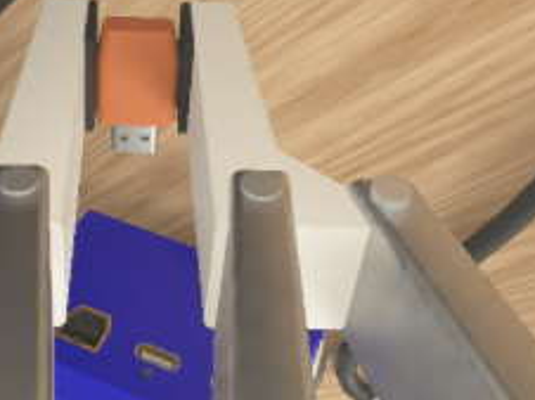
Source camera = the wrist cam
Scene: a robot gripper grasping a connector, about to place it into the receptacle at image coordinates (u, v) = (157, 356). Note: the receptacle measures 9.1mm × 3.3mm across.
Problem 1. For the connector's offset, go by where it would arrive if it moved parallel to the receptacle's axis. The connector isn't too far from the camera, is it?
Yes, it is.

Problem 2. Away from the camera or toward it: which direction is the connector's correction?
Toward the camera.

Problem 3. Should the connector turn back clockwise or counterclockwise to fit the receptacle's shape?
clockwise

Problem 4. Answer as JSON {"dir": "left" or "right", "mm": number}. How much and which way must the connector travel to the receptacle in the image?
{"dir": "right", "mm": 6.7}
